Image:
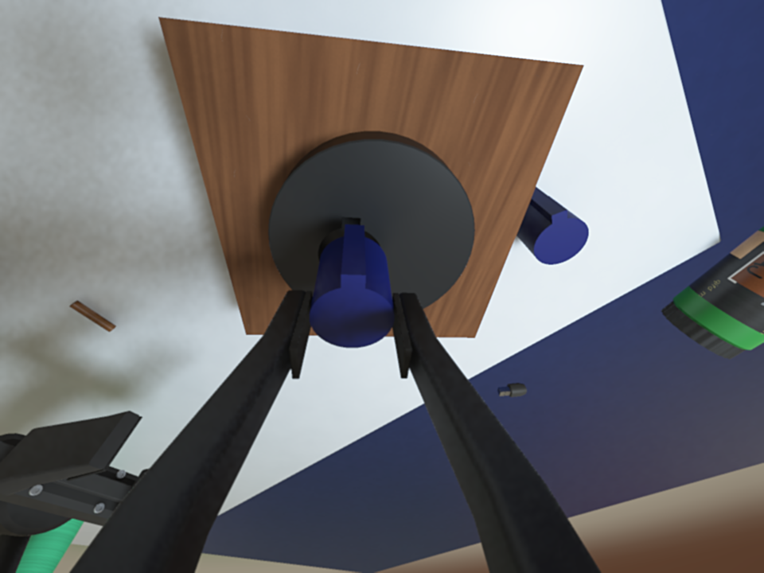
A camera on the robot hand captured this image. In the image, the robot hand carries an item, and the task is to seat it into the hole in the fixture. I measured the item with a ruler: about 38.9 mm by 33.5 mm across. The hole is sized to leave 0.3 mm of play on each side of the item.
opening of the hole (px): (350, 256)
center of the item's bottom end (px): (353, 265)
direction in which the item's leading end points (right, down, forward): [-0.06, -0.61, 0.79]
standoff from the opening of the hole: 12 mm
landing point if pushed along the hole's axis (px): (354, 253)
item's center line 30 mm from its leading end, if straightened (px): (352, 304)
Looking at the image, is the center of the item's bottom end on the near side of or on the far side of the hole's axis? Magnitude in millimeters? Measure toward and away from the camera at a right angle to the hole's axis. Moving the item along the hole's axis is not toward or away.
near side, 2 mm
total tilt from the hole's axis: 0°
